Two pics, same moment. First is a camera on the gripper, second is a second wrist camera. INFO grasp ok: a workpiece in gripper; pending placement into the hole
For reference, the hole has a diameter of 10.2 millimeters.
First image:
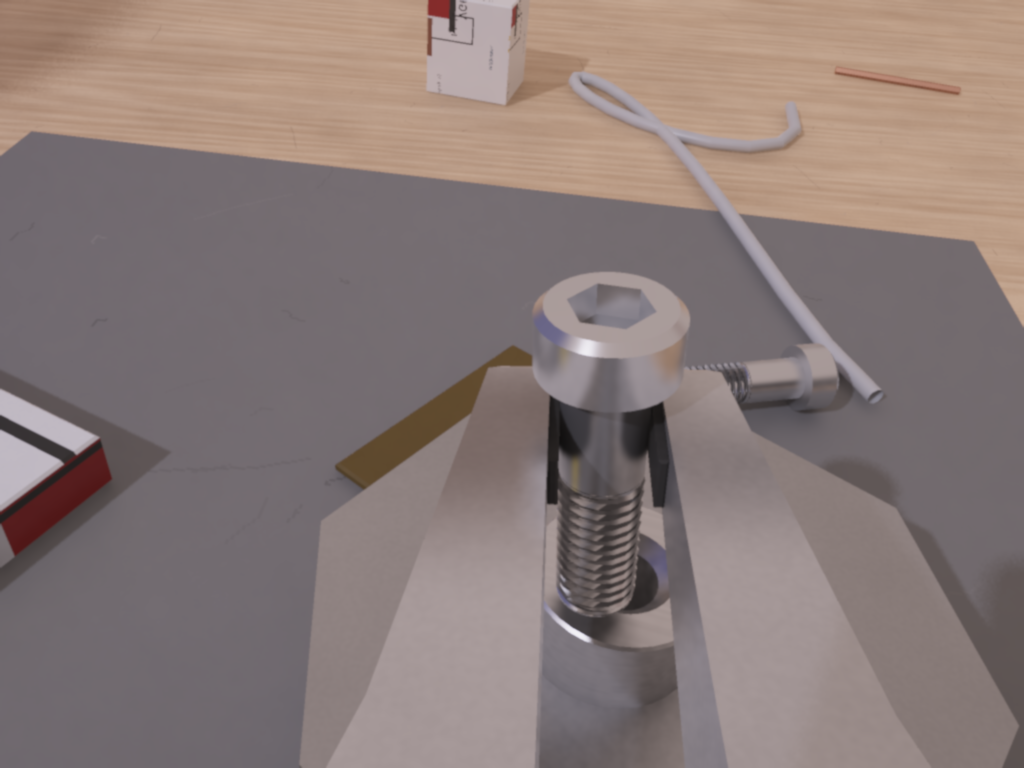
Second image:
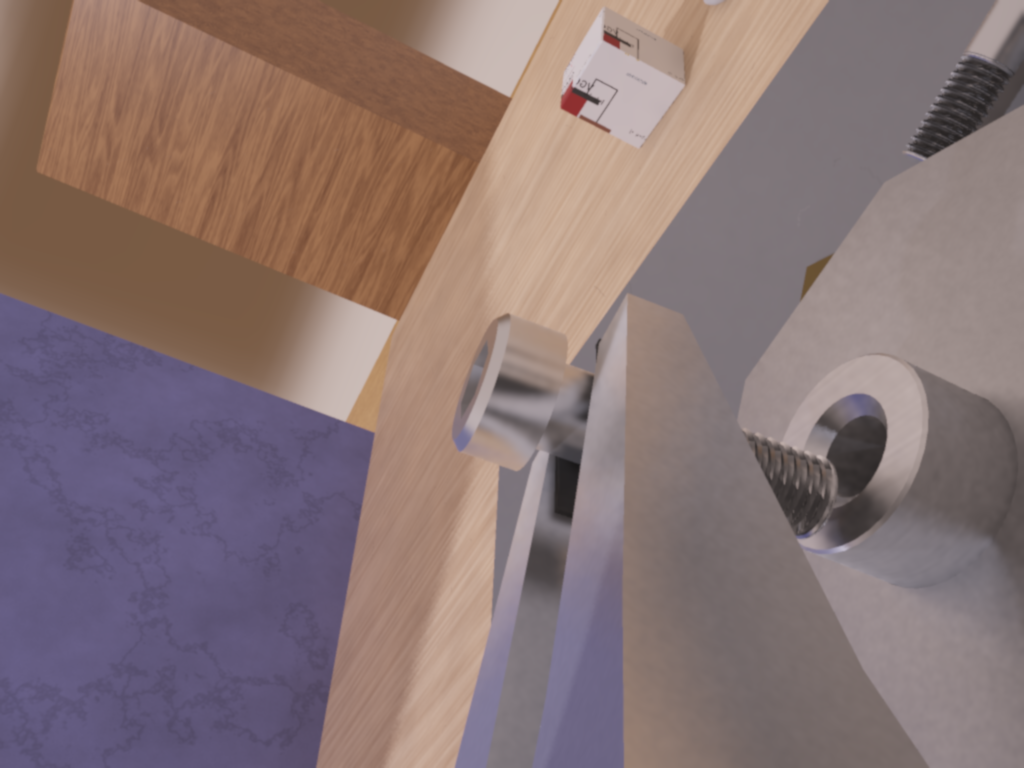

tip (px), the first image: (594, 587)
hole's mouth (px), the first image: (622, 569)
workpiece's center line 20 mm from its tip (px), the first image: (601, 467)
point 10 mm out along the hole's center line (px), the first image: (634, 518)
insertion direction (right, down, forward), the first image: [-0.07, 0.77, 0.64]
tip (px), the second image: (813, 499)
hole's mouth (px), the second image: (841, 450)
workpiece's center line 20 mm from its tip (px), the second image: (654, 442)
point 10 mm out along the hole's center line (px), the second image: (771, 420)
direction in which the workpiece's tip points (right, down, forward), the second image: [0.93, 0.33, 0.18]
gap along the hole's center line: 3 mm
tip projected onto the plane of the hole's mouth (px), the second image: (831, 506)
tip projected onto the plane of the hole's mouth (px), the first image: (591, 600)

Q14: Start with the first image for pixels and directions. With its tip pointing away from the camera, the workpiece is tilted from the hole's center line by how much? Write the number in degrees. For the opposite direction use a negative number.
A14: -2

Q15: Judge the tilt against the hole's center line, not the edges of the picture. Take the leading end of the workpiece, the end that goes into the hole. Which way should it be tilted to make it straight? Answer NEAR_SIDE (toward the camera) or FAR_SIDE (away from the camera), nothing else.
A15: FAR_SIDE

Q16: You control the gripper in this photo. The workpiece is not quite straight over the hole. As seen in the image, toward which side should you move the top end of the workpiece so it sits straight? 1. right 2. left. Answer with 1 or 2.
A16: 1

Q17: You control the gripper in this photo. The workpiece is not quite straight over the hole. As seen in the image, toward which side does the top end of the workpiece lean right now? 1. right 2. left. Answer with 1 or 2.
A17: 2

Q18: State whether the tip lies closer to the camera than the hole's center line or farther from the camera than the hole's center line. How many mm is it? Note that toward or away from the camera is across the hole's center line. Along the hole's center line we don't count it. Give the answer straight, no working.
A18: 6 mm closer

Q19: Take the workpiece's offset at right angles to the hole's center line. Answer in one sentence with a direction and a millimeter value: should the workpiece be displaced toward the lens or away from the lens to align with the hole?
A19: It should be displaced 6 mm away from the lens.

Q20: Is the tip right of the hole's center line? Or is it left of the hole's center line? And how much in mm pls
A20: 3 mm left

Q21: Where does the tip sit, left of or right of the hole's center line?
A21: left

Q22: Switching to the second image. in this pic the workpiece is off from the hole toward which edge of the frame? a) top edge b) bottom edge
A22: b

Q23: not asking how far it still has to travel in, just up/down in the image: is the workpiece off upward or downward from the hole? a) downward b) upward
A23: a
